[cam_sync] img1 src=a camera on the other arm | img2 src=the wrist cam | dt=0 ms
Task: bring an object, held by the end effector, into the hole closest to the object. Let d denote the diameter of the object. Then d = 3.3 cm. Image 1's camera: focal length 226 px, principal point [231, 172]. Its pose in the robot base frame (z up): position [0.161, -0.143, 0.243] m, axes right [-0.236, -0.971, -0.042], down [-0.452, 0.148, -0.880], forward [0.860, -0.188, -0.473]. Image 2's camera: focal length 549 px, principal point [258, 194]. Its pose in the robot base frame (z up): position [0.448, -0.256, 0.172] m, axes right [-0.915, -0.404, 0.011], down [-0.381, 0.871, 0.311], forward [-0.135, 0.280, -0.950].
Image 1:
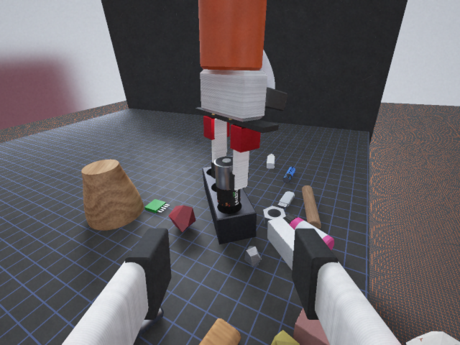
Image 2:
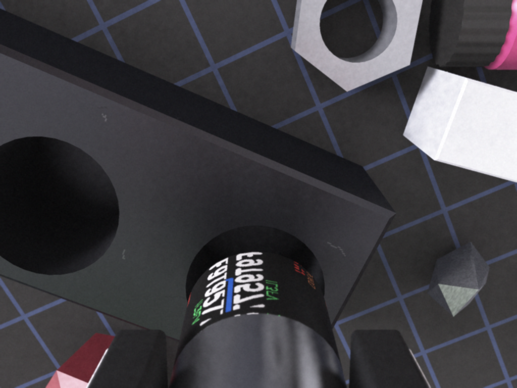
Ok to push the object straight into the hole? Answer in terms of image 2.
Yes. It's lined up and straight, so slide it straight in.
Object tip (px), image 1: [228, 199]
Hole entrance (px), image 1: [229, 206]
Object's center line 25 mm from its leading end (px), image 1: [228, 184]
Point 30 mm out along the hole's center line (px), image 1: [228, 188]
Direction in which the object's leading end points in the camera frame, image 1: [0.04, 0.88, 0.47]
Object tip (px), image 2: [256, 314]
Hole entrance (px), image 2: [255, 290]
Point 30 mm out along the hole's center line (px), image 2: [256, 360]
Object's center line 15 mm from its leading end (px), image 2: [257, 352]
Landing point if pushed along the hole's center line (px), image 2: [256, 292]
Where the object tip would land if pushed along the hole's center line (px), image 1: [229, 206]
